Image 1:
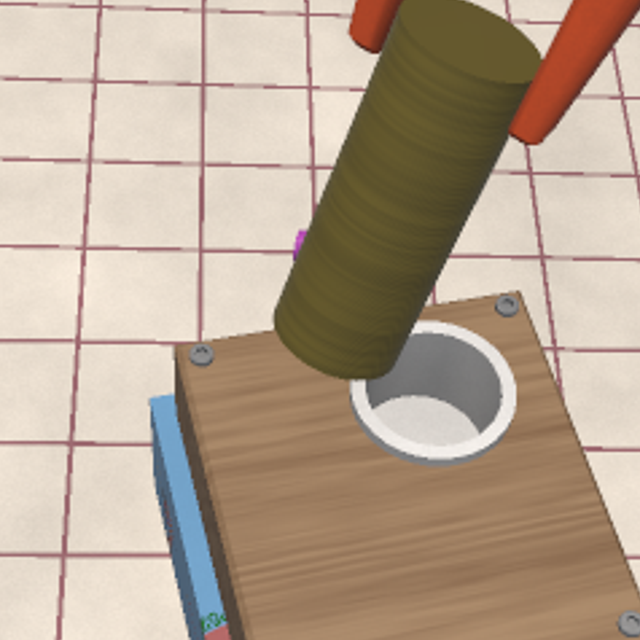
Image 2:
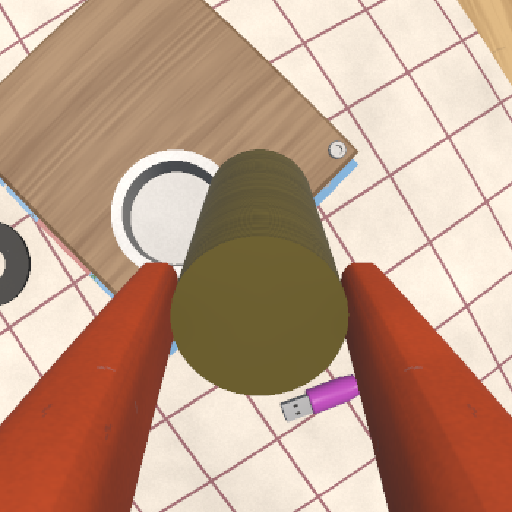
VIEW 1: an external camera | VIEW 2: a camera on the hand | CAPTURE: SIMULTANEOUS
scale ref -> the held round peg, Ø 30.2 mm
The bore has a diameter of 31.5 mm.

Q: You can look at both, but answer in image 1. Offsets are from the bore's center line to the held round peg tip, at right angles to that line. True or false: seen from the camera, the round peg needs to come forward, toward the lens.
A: True
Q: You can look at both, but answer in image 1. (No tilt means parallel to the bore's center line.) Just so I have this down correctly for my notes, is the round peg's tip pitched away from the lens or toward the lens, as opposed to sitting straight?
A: Toward
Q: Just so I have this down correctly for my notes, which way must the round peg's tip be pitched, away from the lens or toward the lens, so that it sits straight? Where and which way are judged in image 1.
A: Away
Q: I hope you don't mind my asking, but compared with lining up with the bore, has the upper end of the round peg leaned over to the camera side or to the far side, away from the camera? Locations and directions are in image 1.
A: Far side
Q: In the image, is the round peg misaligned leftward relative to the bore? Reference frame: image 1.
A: Yes
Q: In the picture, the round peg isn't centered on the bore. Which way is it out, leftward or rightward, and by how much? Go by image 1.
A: Leftward, 24.1 mm
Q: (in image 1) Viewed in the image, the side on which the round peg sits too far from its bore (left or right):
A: Left
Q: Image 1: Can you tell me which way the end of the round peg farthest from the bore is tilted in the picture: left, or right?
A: Right
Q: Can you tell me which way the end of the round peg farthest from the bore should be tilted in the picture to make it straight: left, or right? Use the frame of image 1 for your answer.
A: Left
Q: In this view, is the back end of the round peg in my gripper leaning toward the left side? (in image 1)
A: No
